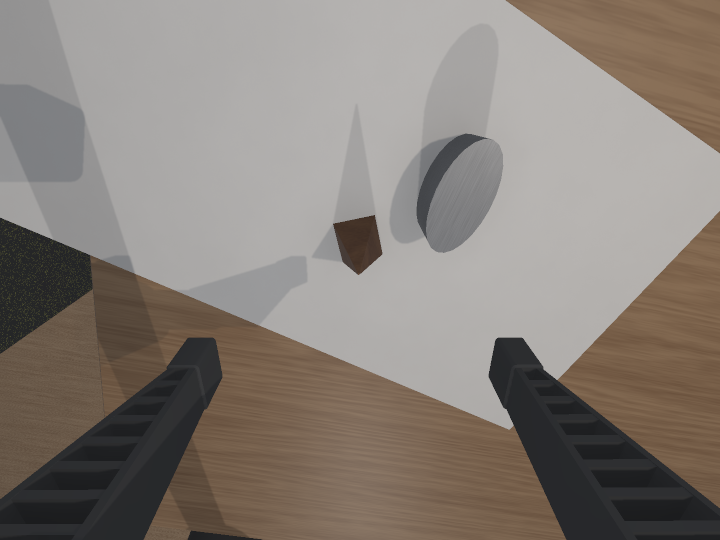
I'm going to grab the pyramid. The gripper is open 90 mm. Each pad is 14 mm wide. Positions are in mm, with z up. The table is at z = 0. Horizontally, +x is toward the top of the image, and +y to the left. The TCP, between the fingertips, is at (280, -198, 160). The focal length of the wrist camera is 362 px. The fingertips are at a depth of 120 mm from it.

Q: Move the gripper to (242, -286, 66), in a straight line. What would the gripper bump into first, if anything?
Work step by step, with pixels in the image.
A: Path of the gripper's tip: (356, 357) to (500, 311)
Height above the table: 160 mm to 66 mm
Nothing is in the way.
Answer: Nothing

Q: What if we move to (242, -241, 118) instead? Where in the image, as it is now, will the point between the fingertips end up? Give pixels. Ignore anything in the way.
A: (445, 366)

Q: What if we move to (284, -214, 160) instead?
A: (405, 349)
